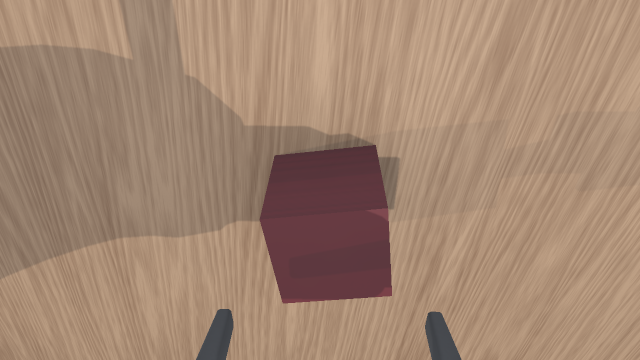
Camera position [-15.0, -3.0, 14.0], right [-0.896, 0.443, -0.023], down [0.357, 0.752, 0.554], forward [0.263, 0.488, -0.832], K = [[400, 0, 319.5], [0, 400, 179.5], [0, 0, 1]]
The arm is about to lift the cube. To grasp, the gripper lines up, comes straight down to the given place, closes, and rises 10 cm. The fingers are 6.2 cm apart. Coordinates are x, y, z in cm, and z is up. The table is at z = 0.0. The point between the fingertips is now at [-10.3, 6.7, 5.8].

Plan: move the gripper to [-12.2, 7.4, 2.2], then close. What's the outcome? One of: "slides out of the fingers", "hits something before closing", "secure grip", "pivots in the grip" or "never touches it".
hits something before closing

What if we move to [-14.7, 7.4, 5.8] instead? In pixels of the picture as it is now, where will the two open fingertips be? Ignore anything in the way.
[367, 291] and [576, 294]

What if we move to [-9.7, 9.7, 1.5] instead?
[277, 279] and [415, 281]

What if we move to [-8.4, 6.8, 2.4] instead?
[211, 260] and [364, 261]
